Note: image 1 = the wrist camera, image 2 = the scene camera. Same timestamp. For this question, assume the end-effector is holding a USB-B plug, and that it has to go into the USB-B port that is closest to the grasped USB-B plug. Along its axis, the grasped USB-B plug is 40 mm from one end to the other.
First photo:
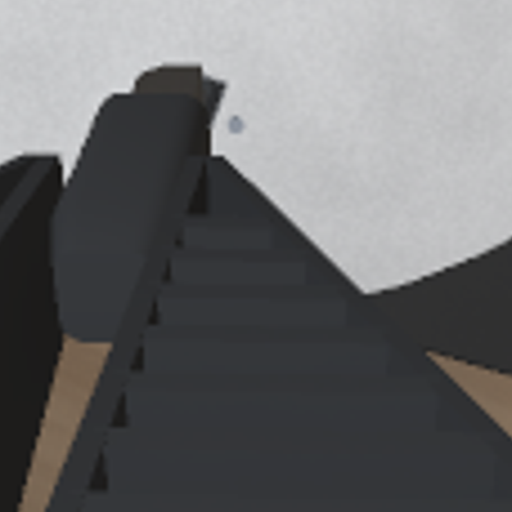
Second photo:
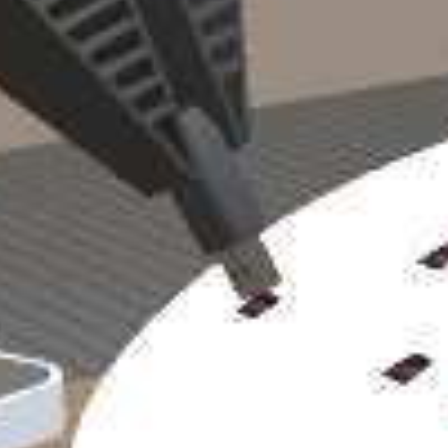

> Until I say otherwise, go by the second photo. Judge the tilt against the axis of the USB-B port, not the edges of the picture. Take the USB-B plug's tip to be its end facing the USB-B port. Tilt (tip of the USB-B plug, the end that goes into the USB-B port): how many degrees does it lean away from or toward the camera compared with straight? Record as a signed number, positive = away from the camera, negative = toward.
-16°

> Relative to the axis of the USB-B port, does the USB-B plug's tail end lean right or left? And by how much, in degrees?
2° left

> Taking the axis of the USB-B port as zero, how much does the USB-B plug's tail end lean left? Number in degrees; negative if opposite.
2

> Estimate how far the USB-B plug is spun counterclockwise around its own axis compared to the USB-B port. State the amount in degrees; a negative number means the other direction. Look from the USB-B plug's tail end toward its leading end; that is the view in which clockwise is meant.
22

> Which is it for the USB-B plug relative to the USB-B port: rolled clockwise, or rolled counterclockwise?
Counterclockwise
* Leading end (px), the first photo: (172,95)
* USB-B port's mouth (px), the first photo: (182,106)
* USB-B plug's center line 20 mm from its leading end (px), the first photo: (144,182)
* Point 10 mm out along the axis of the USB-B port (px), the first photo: (184,127)
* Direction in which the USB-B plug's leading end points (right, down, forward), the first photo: [0.02, -0.50, 0.87]
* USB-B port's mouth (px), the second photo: (259,304)
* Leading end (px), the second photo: (263,290)
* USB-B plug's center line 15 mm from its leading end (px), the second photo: (229,226)
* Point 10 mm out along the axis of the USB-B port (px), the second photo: (239,265)
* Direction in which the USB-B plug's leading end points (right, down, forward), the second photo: [0.49, 0.87, 0.11]
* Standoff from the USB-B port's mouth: 2.9 mm
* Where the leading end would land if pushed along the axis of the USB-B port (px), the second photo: (269,301)
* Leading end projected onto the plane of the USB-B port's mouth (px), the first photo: (171,90)

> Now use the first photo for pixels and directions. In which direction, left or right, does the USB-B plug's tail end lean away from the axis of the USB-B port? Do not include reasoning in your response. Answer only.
Left

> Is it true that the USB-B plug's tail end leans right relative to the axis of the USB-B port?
No
